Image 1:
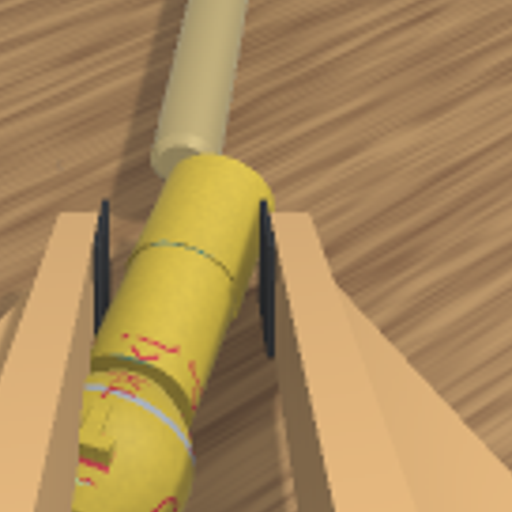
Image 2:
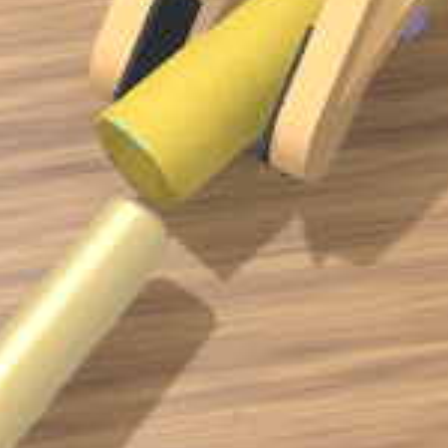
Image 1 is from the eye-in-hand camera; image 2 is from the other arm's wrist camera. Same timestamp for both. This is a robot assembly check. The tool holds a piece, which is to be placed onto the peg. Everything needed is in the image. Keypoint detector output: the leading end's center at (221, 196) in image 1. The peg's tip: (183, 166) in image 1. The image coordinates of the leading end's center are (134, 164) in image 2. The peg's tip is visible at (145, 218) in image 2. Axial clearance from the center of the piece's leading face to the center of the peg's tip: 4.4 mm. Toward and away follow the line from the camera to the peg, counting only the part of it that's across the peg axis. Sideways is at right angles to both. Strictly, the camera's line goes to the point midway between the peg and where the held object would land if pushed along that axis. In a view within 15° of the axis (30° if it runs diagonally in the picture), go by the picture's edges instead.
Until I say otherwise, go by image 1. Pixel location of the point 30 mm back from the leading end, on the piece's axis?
(127, 415)

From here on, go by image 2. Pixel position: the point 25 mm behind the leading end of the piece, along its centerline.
(306, 21)

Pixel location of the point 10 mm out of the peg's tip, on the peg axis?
(204, 147)

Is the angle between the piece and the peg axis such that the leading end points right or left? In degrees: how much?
Left, 9.7°

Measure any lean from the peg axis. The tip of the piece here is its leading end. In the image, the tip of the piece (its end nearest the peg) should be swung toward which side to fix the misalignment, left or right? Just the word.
right

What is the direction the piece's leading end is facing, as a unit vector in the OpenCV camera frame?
[-0.70, 0.63, -0.33]

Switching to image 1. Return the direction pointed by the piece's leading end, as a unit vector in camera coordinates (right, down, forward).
[0.31, -0.55, 0.77]

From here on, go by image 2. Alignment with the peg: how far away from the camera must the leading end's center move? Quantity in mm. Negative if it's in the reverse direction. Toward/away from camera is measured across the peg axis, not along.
-1.9

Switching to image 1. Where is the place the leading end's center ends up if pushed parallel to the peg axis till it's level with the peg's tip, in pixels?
(226, 169)

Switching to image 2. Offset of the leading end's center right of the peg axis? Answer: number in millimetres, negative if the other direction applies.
-4.3

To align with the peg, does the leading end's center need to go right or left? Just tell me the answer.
Right

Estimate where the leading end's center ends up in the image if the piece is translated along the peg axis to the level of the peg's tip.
(108, 196)

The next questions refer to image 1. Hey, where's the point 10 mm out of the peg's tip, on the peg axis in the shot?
(171, 228)

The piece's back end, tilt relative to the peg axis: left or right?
Left

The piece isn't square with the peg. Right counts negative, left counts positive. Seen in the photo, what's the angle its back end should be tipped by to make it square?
-9.9°

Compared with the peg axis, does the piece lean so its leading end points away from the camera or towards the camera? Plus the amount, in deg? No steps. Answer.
Towards, 2.5°

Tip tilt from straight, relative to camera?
2.5° toward the camera.
